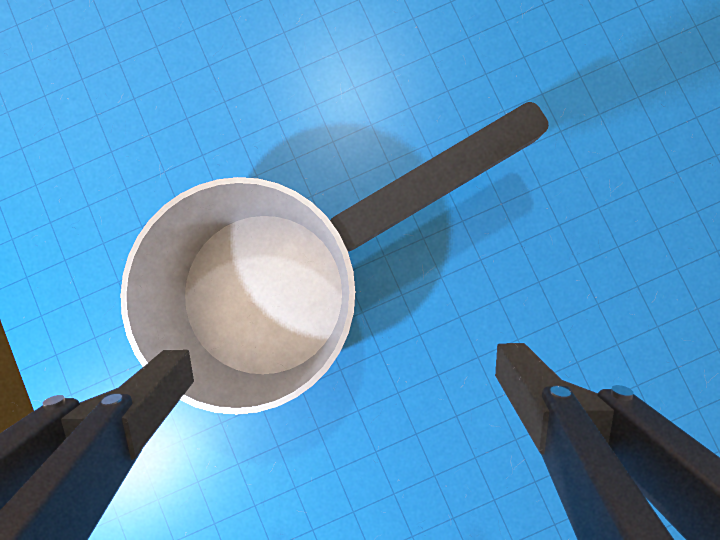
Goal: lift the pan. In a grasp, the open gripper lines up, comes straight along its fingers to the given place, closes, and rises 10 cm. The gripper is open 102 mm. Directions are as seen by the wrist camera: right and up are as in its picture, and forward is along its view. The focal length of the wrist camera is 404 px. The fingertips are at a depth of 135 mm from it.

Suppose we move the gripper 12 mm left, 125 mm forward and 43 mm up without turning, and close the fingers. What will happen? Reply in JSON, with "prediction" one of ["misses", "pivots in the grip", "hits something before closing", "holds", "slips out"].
{"prediction": "pivots in the grip"}
